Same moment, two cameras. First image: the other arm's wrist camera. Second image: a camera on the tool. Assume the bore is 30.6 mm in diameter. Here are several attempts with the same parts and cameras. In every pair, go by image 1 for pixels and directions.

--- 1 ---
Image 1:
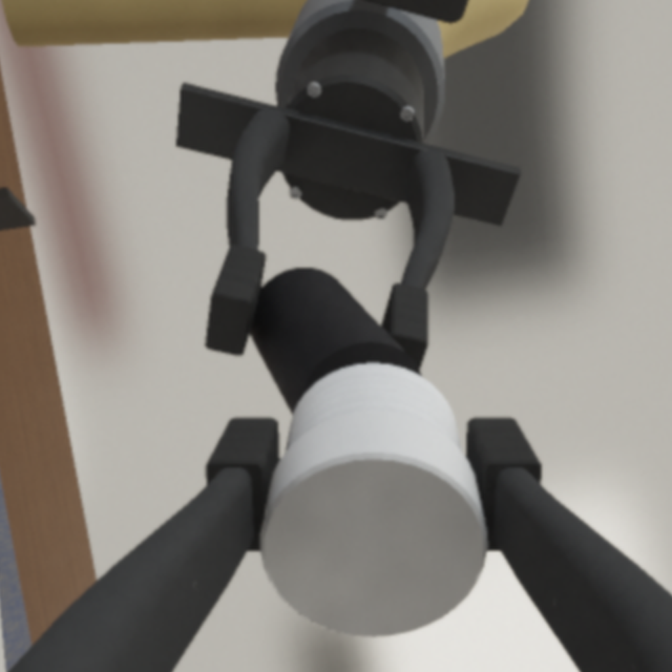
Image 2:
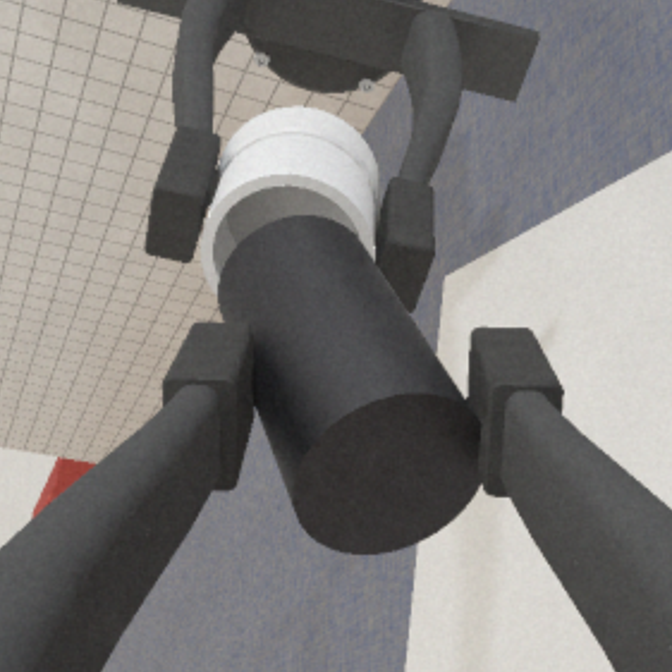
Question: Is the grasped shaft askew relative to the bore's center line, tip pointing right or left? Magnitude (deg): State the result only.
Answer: 18° right
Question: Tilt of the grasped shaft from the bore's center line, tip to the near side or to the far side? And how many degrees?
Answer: 0°
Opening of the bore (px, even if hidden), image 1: (373, 441)

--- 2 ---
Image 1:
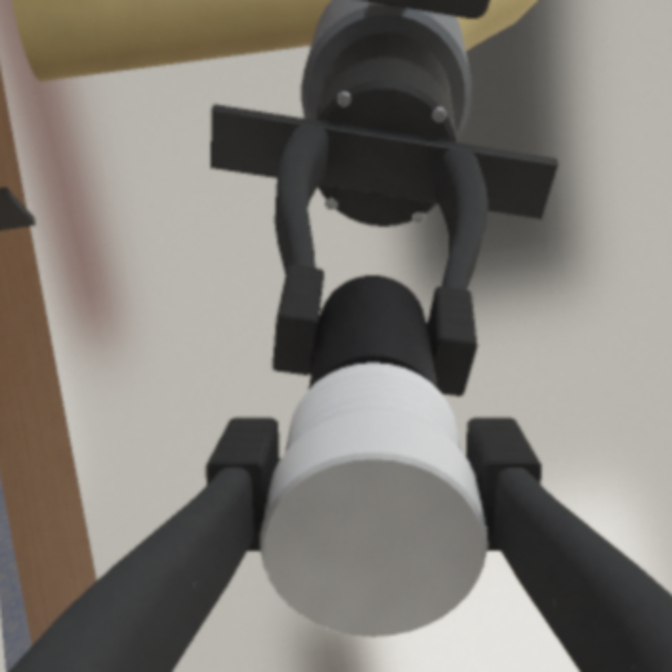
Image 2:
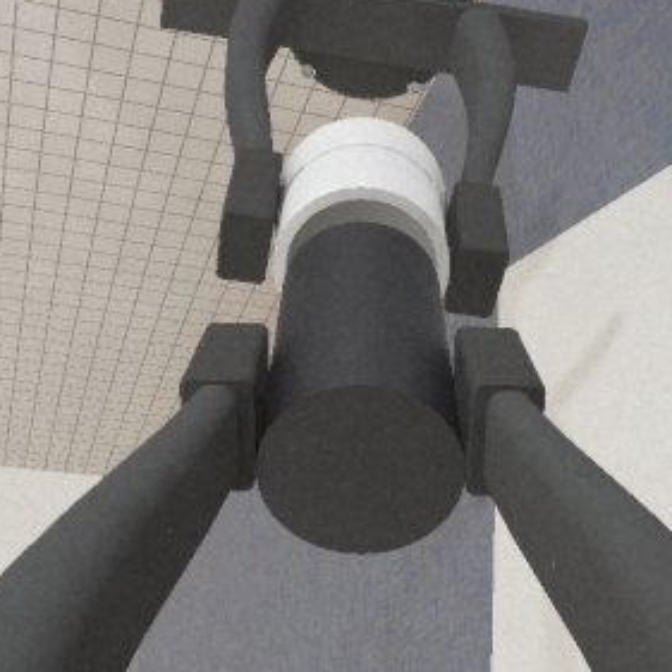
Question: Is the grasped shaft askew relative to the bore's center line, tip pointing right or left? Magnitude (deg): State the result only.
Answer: 0°
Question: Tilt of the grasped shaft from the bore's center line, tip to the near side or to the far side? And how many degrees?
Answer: 0°
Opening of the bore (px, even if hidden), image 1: (373, 441)

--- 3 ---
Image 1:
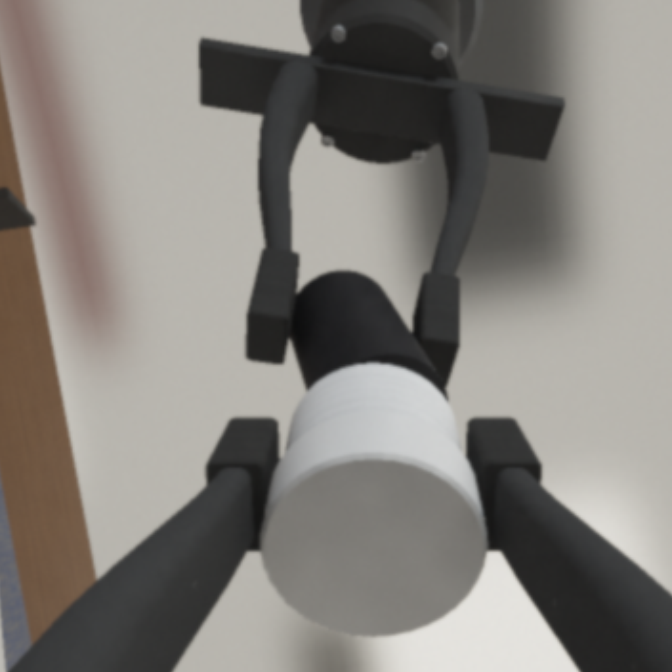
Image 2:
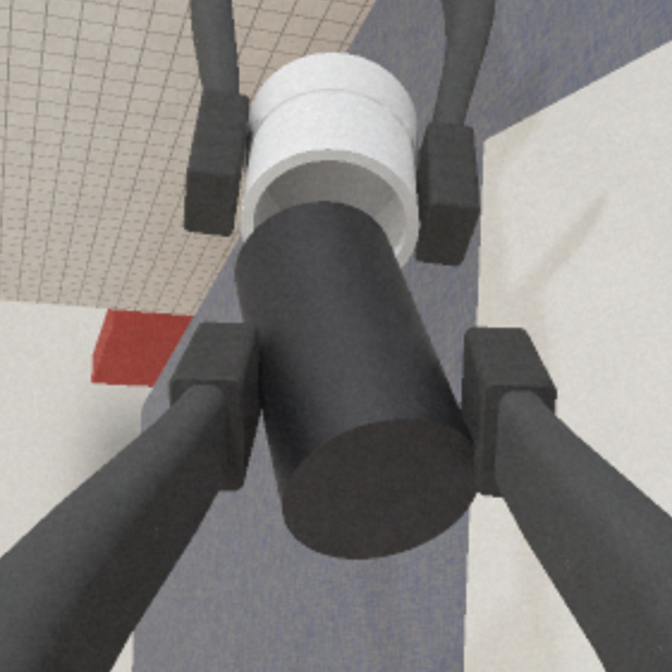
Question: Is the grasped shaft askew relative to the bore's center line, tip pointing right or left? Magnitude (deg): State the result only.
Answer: 12° right
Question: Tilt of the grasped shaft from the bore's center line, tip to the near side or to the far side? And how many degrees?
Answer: 2° to the far side
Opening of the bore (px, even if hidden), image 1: (373, 441)

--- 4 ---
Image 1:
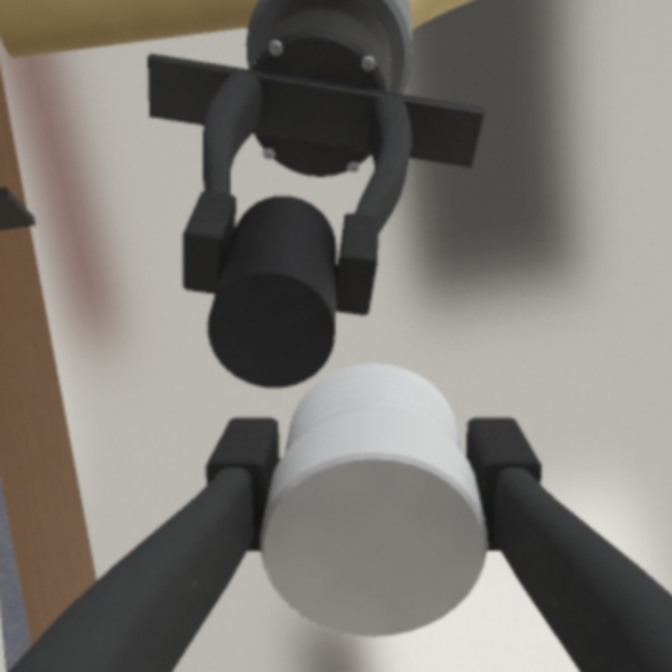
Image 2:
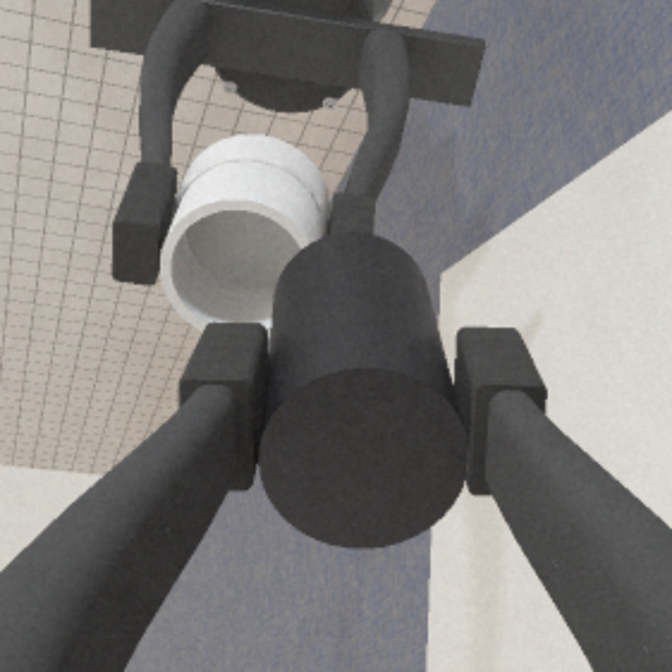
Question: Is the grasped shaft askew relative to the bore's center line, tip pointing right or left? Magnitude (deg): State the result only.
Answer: 2° right
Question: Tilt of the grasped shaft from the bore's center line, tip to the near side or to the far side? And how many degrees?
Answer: 5° to the far side
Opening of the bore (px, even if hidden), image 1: (373, 441)

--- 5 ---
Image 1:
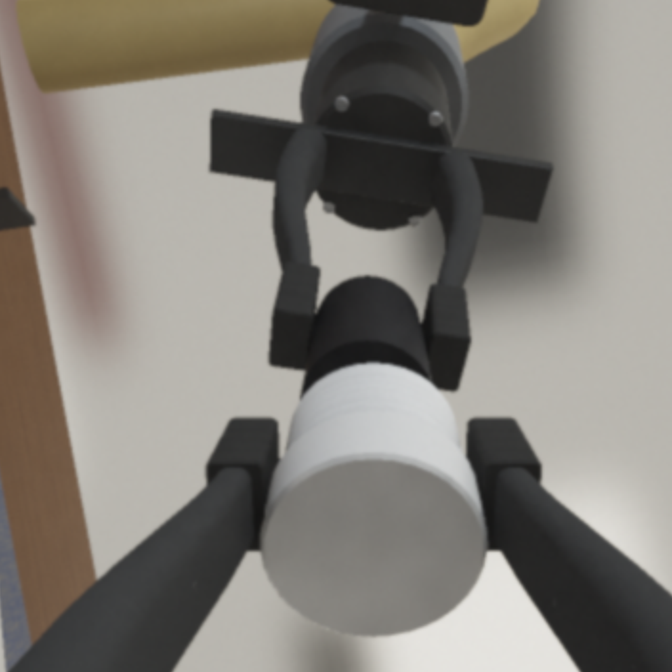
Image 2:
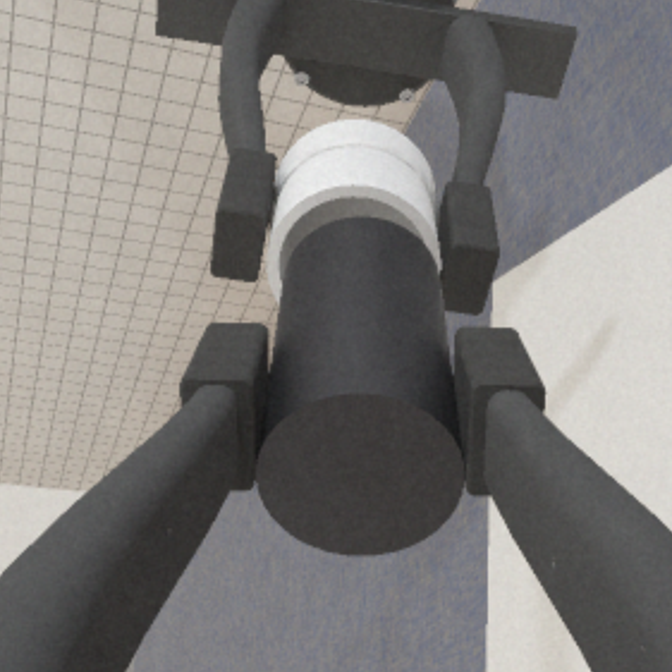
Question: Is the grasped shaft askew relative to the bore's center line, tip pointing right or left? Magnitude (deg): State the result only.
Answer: 0°
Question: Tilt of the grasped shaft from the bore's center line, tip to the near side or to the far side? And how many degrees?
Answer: 3° to the near side
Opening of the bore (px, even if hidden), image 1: (373, 441)

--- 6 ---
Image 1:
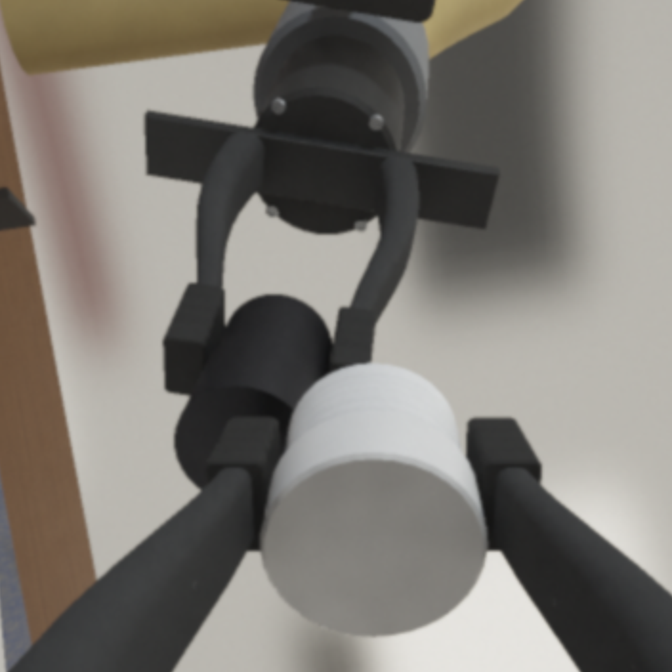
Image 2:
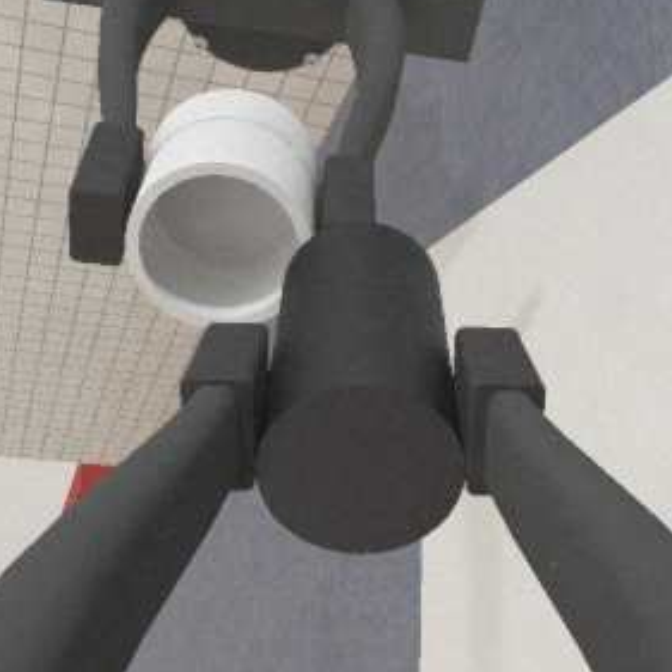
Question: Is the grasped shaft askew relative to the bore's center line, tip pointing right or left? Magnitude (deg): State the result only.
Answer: 2° left
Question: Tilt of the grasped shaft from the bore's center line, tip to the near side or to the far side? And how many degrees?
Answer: 1° to the far side
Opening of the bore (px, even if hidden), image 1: (373, 441)
